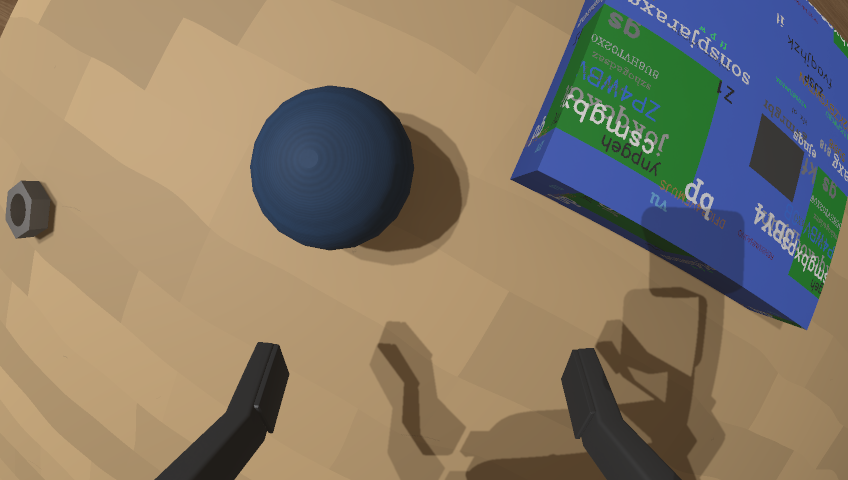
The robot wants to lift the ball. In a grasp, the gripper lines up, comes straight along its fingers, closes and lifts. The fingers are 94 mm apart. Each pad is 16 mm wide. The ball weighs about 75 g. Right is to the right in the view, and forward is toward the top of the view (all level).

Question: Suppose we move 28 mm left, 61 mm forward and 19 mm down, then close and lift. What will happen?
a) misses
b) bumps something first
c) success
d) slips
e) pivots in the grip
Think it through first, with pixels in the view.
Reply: Open fingertips: [227, 180] and [479, 179]
Their height above the table: 41 mm
Way in: clear.
The fingers overlap it by 20 mm from their tips.
Width at the pads: 56 mm
Once gripped, the pads press on it about 20° from head-on.
Weight: about 75 g
Center of mass: [332, 167]
The pads can hold that.
Answer: c

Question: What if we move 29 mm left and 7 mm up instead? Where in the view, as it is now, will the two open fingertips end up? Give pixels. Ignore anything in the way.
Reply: [201, 359] and [484, 376]

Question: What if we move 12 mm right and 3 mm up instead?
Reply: [316, 364] and [601, 365]
